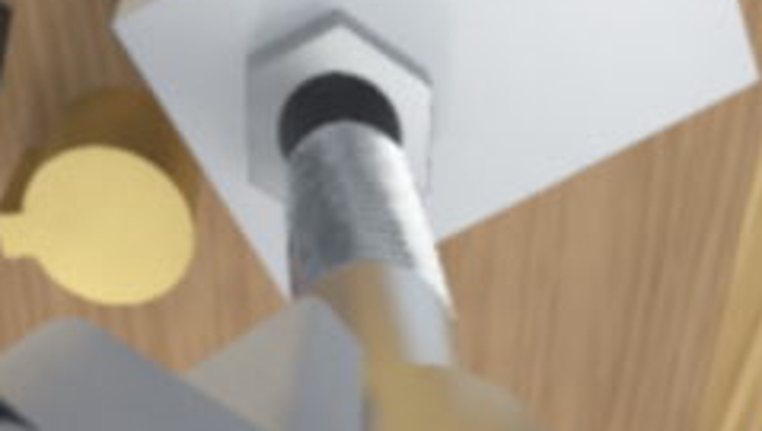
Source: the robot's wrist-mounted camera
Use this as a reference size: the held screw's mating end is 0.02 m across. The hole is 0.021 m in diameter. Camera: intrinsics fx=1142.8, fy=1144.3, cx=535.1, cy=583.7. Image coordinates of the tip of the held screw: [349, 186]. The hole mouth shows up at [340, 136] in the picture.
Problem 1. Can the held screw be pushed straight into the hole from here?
Yes. It's lined up and straight, so push it straight in.
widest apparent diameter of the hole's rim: 130 px
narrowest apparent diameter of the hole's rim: 123 px
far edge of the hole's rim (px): [351, 197]
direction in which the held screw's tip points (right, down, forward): [-0.18, -0.61, 0.77]
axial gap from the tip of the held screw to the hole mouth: 23 mm
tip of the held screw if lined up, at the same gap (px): [349, 183]
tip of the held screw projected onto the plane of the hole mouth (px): [340, 139]
